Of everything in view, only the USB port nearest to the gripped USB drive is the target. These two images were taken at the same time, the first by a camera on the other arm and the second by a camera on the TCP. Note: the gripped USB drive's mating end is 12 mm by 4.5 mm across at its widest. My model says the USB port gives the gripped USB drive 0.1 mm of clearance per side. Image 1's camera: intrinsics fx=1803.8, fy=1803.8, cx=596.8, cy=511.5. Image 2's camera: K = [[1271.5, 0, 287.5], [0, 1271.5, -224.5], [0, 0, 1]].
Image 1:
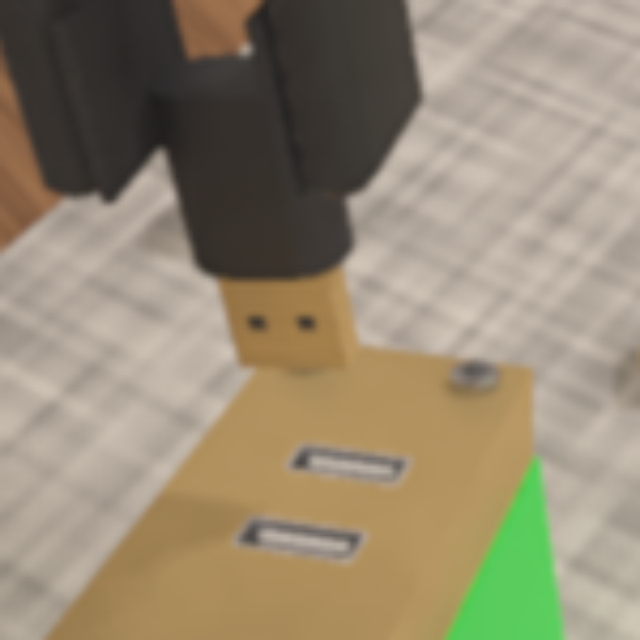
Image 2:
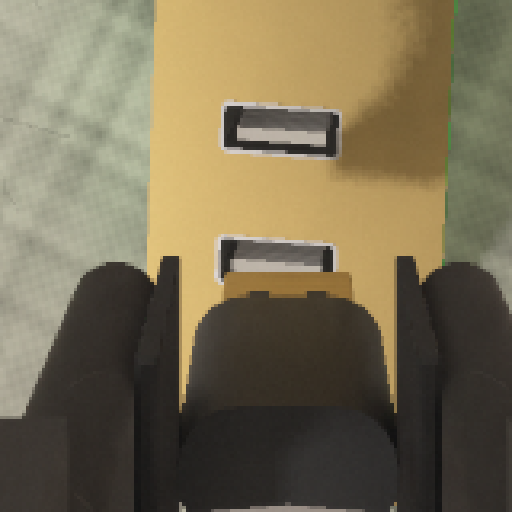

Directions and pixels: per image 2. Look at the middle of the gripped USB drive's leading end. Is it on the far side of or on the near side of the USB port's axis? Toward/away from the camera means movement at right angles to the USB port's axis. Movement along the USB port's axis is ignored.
Near side
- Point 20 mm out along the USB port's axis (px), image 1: [336, 301]
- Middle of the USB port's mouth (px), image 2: [275, 263]
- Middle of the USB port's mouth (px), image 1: [348, 464]
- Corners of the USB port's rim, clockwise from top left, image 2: [220, 237], [333, 247], [331, 289], [219, 280]
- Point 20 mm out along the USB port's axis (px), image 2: [251, 361]
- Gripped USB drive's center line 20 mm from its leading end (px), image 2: [287, 397]
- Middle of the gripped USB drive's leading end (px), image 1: [300, 358]
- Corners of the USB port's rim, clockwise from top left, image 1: [303, 445], [408, 460], [394, 483], [288, 468]

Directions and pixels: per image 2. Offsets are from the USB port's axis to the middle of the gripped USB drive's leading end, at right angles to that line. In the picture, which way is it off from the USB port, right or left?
right

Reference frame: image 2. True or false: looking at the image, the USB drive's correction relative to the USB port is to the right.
False

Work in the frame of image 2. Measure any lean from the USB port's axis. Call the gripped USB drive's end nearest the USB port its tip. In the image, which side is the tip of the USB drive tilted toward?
Left

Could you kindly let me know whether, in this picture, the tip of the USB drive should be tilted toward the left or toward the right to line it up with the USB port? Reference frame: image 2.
The tip should be tilted toward the right.

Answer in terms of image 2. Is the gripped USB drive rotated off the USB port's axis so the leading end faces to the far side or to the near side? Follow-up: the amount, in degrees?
Far side, 5 deg

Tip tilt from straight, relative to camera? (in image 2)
5° away from the camera.
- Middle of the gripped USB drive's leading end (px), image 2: [287, 294]
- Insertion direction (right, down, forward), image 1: [-0.01, 0.82, 0.57]
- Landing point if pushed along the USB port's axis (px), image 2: [302, 228]
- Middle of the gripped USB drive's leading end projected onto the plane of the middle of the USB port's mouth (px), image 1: [311, 481]

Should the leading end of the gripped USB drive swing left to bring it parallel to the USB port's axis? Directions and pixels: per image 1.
Yes
